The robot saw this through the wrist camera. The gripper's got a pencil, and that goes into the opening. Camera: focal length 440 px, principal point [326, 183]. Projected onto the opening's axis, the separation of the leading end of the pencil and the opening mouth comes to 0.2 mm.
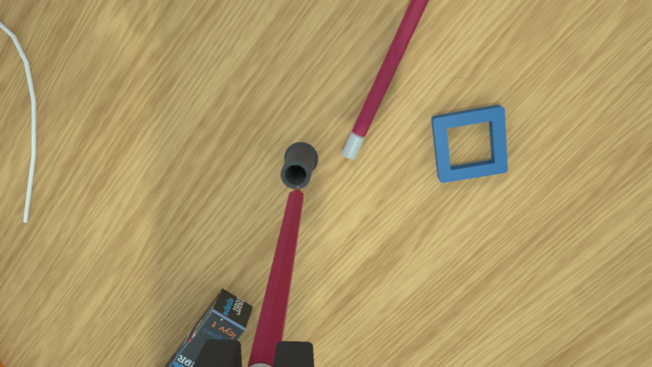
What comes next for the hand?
Shift the pencil 3.1 mm left and 5.7 mm toward the camera. Then push it straight in.
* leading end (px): [298, 186]
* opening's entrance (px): [295, 175]
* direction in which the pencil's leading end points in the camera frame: [0.01, -0.35, 0.94]
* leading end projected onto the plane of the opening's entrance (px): [298, 186]
